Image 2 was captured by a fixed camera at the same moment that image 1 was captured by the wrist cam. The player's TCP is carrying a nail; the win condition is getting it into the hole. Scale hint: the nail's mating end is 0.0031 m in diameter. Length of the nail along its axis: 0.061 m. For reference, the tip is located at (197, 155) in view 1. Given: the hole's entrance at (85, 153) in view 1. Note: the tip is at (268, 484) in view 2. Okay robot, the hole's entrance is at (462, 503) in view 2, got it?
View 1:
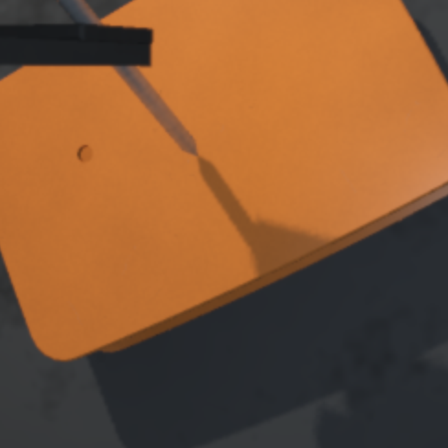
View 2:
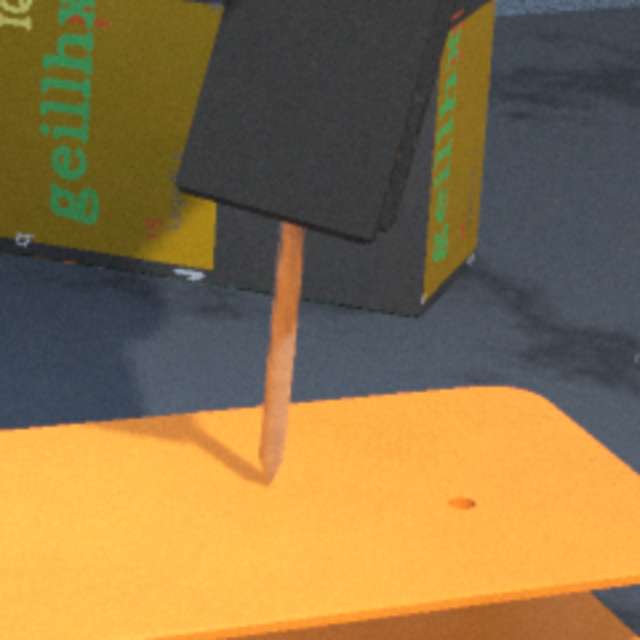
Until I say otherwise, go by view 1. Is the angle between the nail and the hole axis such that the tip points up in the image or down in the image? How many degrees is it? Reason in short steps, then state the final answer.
Tip at (197, 155)
30 mm back along its center line: (129, 72)
If it were straight, that would be at (130, 134)
The difference has a component of 60.3 px up in the image
At about 6.3 px/mm, that's 60.3 / 6.3 = 9.6 mm
Its tail end leans asin(9.6 / 30) = 19° that way, so its tip points down in the image
Final answer: 19 degrees down

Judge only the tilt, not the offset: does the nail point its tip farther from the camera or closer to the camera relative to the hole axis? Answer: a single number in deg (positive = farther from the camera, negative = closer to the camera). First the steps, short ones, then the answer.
Tip at (197, 155)
30 mm back along its center line: (129, 72)
If it were straight, that would be at (130, 134)
The difference has a component of 22.9 px farther from the camera
At about 5.63 px/mm, that's 22.9 / 5.63 = 4.1 mm
Its tail end leans asin(4.1 / 30) = 8° that way, so its tip points closer to the camera
Final answer: -8

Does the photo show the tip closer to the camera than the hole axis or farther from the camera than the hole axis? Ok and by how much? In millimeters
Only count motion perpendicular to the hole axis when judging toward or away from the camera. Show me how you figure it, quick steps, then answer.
View 1: tip at (197, 155), hole at (85, 153)
View 2: tip at (268, 484), hole at (462, 503)
Let g be the gap along the axis, d the offset away from view 1's camera, and s the offset downward in view 1
s ≈ -5.5 mm
In view 1 it looks -20.6 mm out along the axis: 0.48 g + 0.88 d + 0.03 s = -20.6
In view 2 it looks 0.5 mm out along the axis: 0.92 g - 0.1 d + 0.37 s = 0.5
Solving: g = 0.2 mm, d = -23.3 mm
Final answer: 23.3 mm closer

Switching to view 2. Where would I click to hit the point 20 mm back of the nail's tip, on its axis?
(280, 360)

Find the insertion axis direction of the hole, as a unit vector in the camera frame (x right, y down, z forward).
[-0.08, 0.98, 0.19]

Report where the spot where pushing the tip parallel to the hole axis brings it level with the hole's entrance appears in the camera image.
(268, 486)

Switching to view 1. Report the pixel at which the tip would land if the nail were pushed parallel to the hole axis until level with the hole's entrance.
(197, 155)

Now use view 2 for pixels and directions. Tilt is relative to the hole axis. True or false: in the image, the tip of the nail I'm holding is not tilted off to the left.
False

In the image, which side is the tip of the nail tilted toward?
Left
